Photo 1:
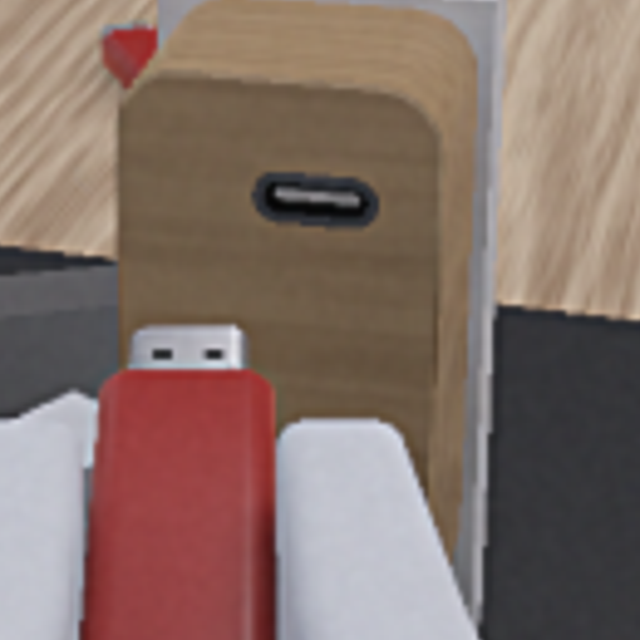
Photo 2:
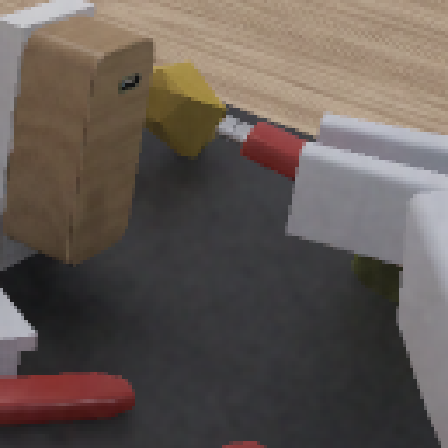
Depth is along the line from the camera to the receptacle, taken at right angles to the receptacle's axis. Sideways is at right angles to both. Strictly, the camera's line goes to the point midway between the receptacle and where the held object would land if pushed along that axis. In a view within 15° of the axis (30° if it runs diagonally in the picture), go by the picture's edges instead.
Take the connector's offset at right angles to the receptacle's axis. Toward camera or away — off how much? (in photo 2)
3.4 mm toward the camera.

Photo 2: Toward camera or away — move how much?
3.4 mm away from the camera.

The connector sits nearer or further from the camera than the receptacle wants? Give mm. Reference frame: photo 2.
Nearer, 3.4 mm.

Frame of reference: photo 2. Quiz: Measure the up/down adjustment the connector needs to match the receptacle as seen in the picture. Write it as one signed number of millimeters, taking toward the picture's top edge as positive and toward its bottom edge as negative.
+1.6 mm

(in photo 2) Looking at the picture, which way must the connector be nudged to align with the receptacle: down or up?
Up

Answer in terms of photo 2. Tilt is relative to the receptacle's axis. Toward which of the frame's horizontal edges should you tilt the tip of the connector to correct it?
Toward the bottom edge

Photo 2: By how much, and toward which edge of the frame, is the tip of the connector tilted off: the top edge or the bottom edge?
4.8° toward the top edge

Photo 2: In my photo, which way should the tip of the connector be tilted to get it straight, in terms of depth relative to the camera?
Away from the camera
